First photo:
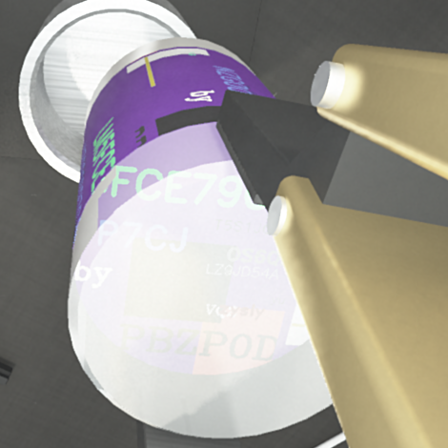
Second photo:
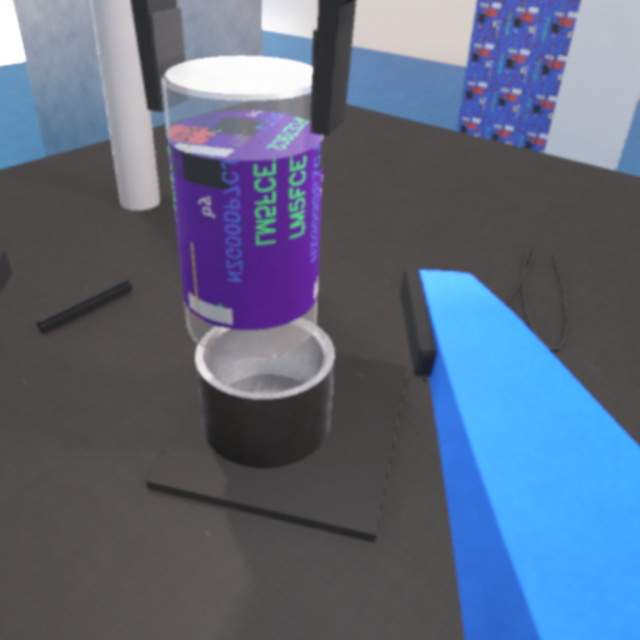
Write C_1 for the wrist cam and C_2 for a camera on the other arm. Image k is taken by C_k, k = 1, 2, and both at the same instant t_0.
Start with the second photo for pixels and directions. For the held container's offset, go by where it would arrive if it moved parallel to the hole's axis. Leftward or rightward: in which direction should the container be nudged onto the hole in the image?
Rightward
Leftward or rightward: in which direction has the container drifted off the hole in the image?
Leftward
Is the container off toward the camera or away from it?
toward
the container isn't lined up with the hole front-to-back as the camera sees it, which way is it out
forward, toward the camera
